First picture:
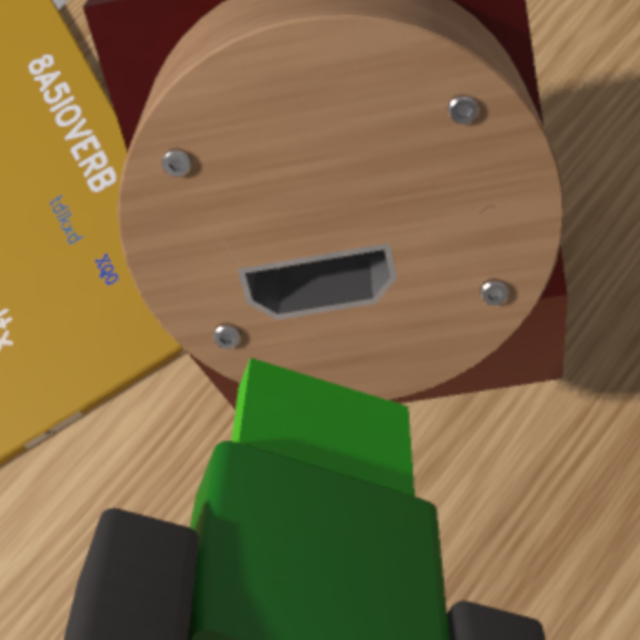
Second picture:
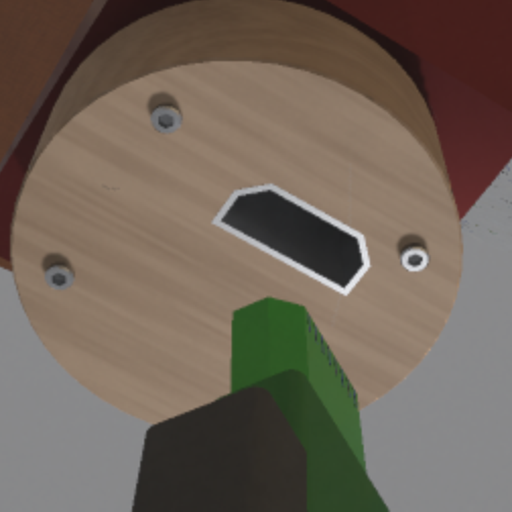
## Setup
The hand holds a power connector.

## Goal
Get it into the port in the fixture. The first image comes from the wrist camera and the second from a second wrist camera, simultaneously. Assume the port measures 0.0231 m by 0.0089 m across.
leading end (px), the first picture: (319, 404)
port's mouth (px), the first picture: (319, 284)
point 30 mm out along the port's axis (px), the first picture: (319, 406)
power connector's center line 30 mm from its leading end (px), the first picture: (311, 585)
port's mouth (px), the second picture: (298, 234)
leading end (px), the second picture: (301, 361)
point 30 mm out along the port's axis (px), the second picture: (301, 365)
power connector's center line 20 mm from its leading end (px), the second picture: (308, 481)
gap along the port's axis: 29.3 mm
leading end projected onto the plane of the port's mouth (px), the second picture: (298, 234)
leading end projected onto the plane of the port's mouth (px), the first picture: (320, 284)

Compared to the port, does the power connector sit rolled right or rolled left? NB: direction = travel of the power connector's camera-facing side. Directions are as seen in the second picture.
right

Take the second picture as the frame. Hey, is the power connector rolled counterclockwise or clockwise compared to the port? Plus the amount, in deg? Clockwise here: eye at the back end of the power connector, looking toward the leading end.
clockwise, 31°

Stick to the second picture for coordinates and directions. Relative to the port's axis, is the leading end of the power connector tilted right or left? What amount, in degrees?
left, 1°

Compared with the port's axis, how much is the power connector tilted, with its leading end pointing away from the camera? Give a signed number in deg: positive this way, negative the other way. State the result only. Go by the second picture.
-1

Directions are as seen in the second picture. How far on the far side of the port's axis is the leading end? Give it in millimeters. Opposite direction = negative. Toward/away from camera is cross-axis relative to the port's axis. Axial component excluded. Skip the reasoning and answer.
-0.1
